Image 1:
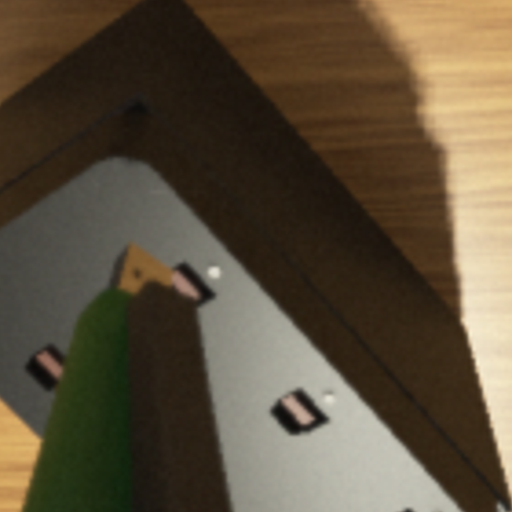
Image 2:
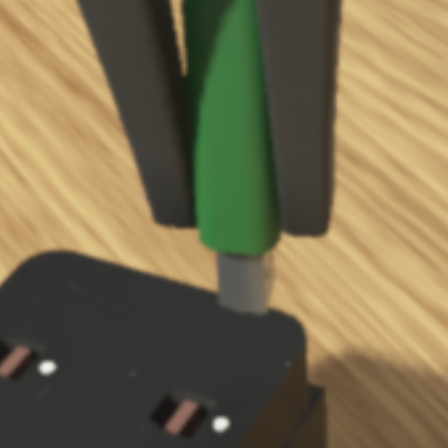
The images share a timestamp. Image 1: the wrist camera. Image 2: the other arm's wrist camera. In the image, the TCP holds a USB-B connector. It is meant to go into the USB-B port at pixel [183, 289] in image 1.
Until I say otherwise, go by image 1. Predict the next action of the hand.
Roll the USB-B connector 16° clockwise, as seen from its tail end. Shift the USB-B connector 0.75 cm right and 1.33 cm away from the camera. Then guide it straight in.
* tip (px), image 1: (139, 270)
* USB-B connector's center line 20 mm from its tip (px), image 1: (116, 371)
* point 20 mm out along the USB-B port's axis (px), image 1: (172, 385)
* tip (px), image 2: (246, 296)
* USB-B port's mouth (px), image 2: (181, 412)
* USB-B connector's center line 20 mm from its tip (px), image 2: (241, 180)
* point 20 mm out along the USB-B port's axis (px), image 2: (167, 310)
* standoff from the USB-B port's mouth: 1.29 cm
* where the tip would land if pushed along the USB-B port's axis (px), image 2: (251, 360)
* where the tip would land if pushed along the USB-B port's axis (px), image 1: (149, 216)
